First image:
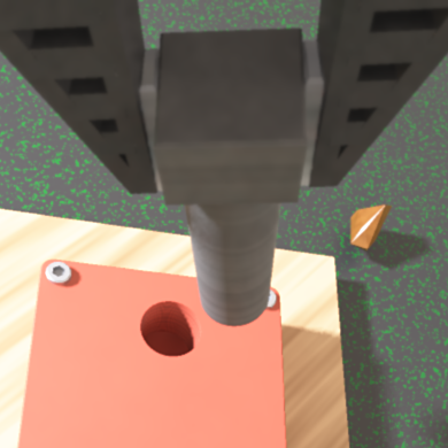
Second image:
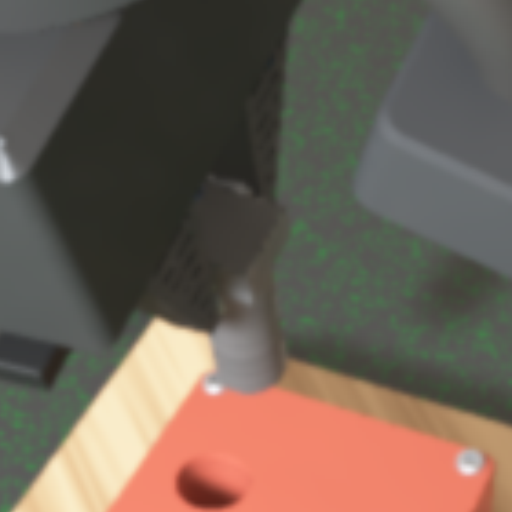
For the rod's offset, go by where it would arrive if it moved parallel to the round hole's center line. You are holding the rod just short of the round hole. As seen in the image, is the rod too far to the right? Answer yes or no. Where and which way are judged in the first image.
Yes
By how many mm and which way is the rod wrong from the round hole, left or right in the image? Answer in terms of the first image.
12.7 mm right
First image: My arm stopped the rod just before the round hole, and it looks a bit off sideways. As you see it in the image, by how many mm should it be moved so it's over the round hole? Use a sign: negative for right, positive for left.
+12.7 mm
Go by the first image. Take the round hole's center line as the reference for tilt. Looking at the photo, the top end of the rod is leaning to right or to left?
left
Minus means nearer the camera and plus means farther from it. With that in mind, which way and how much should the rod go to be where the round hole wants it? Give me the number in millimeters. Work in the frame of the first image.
+1.4 mm
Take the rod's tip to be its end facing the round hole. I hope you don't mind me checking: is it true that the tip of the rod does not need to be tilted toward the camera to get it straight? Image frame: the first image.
No
